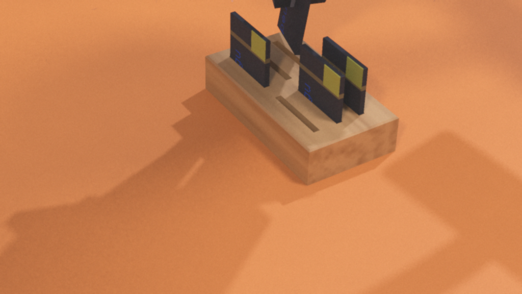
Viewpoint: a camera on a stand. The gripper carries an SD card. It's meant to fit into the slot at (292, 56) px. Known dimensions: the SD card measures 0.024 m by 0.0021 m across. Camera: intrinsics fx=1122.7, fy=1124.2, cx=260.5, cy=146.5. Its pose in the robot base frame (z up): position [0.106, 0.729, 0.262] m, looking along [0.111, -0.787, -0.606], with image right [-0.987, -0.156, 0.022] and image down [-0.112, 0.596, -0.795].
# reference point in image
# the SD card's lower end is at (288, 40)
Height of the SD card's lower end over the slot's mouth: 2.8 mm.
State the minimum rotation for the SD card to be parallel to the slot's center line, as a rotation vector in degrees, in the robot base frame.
[-7, 7, 0]
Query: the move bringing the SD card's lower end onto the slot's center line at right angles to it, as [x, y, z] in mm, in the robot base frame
[-2.7, 6.5, 0.0]
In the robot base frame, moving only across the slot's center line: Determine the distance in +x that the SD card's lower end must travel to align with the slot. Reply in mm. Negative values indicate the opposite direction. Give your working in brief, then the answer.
Move right ≈ 1.9 mm, along [-0.99, -0.11, 0.00]
Move away from the camera ≈ -6.7 mm, along [0.11, -0.99, 0.00]
x: 1.9 × -0.99 + -6.7 × 0.11 = -2.6 mm
Answer: -2.6
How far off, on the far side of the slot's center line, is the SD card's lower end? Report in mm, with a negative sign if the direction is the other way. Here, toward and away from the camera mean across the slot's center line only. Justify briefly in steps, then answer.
Leading end at (288, 40), slot at (292, 56)
Gap along the axis ≈ 2.8 mm
Pushed straight in, it lands at (287, 46)
Its miss has a component of 9.5 px away from the camera
Scale that way ≈ 1.41 px/mm
Offset = 9.5 / 1.41 = 6.7 mm
Answer: +6.7
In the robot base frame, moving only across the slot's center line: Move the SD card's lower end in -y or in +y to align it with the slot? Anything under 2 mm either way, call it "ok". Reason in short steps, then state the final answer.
Move right ≈ 1.9 mm, along [-0.99, -0.11, 0.00]
Move away from the camera ≈ -6.7 mm, along [0.11, -0.99, 0.00]
y: 1.9 × -0.11 + -6.7 × -0.99 = 6.4 mm
Answer: +y
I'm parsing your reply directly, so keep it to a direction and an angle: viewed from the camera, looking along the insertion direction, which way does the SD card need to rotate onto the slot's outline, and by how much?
counterclockwise 18°
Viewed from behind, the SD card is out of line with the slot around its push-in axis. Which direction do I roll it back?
Counterclockwise
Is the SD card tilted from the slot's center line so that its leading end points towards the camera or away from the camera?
Towards
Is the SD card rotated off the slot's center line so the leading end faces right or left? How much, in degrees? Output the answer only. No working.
Left, 8°
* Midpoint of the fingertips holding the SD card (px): (297, 1)
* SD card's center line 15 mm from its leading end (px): (295, 4)
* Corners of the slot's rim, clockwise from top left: (272, 42), (277, 40), (313, 70), (308, 72)
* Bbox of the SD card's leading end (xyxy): [277, 26, 299, 55]
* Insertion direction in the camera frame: [-0.02, 0.79, 0.61]
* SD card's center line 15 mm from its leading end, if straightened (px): (289, 6)
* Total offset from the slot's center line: 7.0 mm
